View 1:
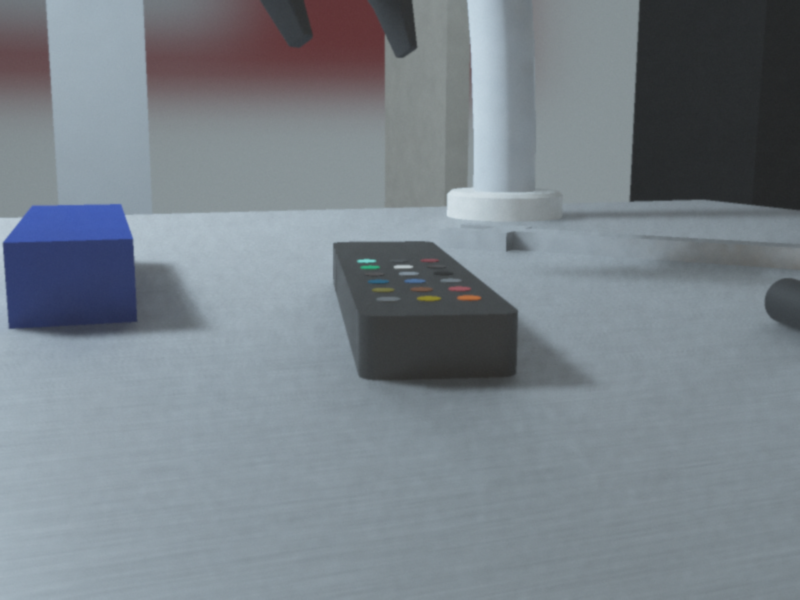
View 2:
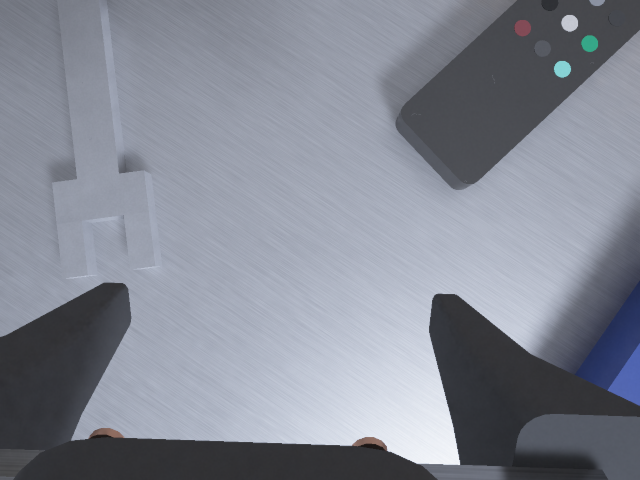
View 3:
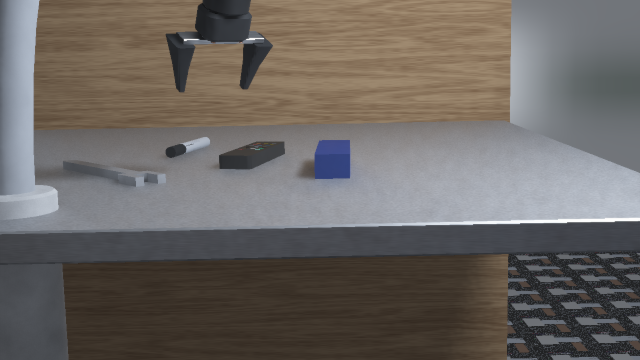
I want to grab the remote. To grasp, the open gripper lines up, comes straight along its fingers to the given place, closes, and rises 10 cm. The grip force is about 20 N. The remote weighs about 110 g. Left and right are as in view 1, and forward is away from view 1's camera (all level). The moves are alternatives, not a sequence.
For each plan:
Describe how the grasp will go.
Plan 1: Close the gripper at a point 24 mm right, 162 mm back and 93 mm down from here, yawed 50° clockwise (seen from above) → It's held firmly, and lifts cleanly.
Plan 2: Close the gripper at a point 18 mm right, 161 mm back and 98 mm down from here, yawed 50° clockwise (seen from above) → It's held firmly, and lifts cleanly.
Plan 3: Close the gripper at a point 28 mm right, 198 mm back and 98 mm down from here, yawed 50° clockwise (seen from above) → It's held firmly, and lifts cleanly.
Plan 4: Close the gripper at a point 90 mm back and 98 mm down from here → It slips out as the fingers close.
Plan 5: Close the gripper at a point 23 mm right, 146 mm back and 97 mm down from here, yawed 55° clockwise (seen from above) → It's held firmly, and lifts cleanly.
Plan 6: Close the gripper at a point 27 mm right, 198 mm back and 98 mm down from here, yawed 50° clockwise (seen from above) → It's held firmly, and lifts cleanly.
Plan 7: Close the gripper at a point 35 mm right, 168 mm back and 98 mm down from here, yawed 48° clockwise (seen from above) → It's held firmly, and lifts cleanly.
